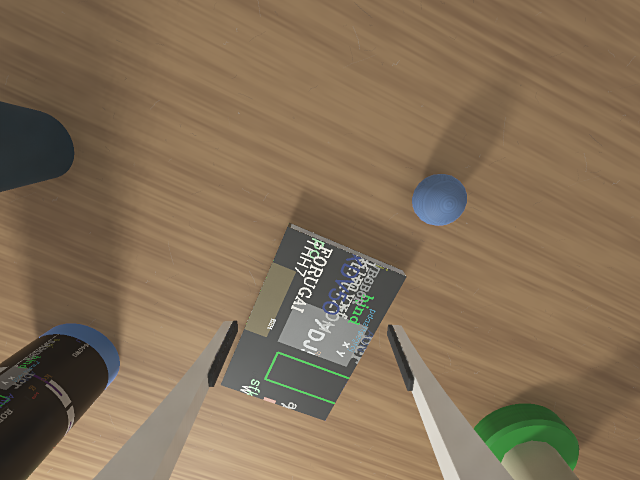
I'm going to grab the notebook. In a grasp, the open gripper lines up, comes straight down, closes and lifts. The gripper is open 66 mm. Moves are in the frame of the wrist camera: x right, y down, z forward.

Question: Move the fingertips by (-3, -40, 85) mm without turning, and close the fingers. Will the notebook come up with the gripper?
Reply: No.

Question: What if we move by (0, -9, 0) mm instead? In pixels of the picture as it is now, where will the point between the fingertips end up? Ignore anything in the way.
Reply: (312, 308)

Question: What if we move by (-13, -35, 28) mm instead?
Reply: (290, 246)
